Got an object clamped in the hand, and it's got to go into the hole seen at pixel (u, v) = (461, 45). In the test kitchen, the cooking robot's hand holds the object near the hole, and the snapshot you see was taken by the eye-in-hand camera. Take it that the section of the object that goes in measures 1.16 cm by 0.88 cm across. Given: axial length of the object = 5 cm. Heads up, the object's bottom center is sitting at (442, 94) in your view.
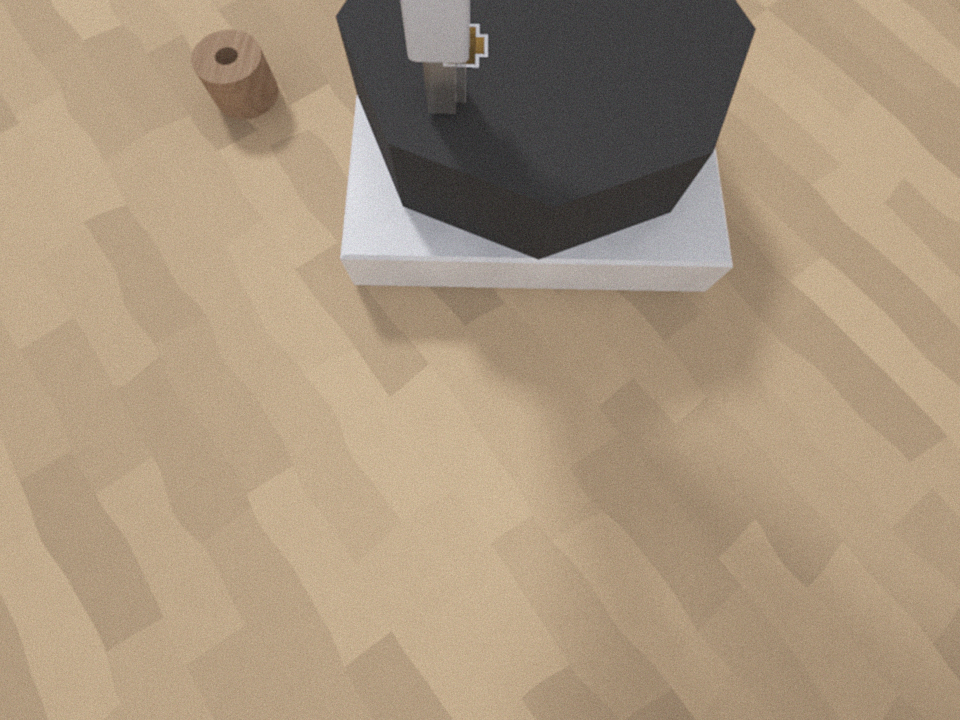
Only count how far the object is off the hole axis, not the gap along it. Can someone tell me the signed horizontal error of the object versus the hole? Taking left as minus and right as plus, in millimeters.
-5.0 mm

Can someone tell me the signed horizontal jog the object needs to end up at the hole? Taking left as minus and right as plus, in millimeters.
+5.0 mm

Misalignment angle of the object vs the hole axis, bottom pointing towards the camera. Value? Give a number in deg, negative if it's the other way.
0

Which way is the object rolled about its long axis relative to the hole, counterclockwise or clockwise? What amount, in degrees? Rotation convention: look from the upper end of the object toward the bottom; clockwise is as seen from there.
0 deg

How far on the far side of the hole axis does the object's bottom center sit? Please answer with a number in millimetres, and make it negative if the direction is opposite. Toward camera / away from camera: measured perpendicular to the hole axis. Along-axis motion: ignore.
-16.3

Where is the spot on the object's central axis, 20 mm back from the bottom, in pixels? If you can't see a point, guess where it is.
(438, 13)

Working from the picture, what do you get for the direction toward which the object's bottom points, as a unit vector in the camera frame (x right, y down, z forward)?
[-0.03, 0.27, 0.96]

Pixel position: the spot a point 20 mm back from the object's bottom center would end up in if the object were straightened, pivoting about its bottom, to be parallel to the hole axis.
(437, 13)

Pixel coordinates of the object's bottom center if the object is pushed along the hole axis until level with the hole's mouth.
(443, 98)
